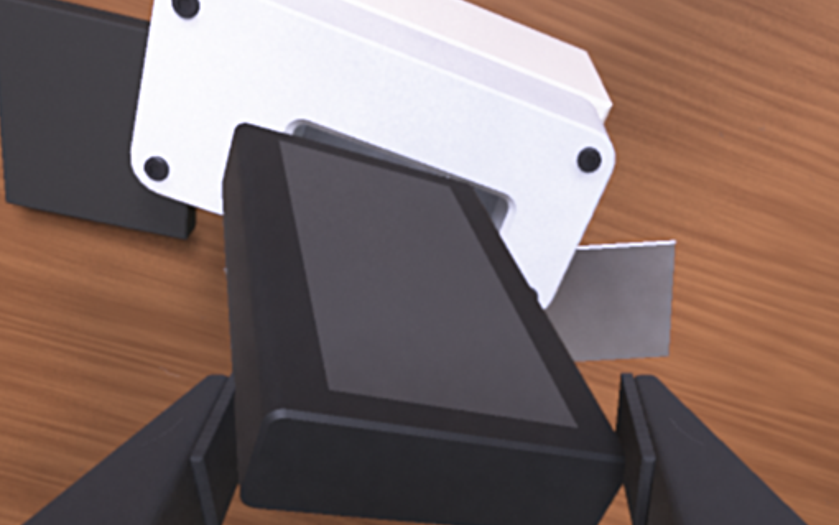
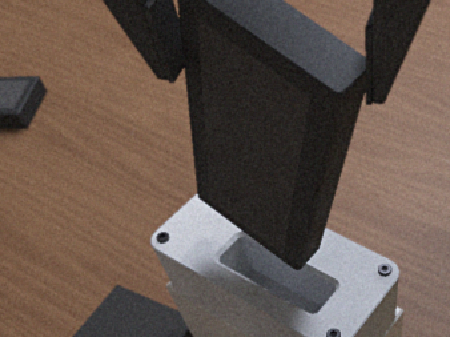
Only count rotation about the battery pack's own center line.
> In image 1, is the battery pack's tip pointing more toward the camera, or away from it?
away
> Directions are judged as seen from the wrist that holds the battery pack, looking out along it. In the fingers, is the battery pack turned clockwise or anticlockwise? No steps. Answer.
clockwise
